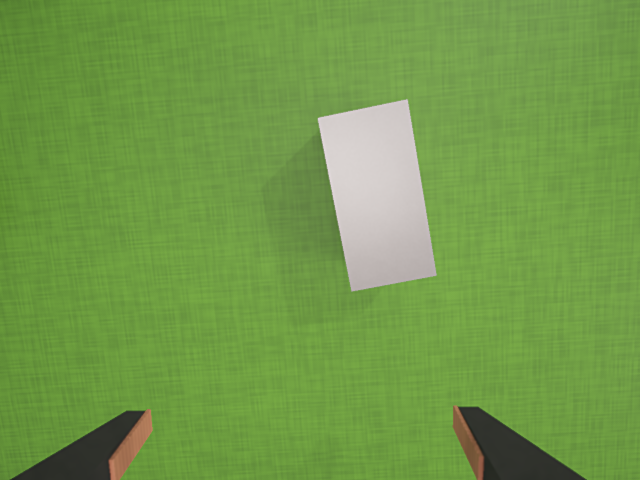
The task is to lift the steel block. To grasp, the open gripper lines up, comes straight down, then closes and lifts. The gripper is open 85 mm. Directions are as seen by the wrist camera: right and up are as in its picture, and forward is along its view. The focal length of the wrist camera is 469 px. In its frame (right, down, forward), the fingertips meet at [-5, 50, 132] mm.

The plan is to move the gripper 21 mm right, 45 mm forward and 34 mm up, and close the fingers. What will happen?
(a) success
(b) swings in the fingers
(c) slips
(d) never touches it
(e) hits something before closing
c

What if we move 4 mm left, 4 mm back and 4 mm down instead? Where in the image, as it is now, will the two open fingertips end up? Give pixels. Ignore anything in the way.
[131, 441] and [442, 438]

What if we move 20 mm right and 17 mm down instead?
[223, 479] and [525, 476]

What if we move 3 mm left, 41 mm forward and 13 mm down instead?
[182, 413] and [412, 410]

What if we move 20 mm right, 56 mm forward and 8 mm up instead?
[250, 348] and [462, 345]

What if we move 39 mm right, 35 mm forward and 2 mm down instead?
[296, 387] and [536, 384]

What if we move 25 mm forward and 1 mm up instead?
[178, 388] and [431, 384]

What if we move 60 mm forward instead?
[203, 364] and [411, 361]

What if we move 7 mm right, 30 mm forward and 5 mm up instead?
[203, 372] and [448, 369]
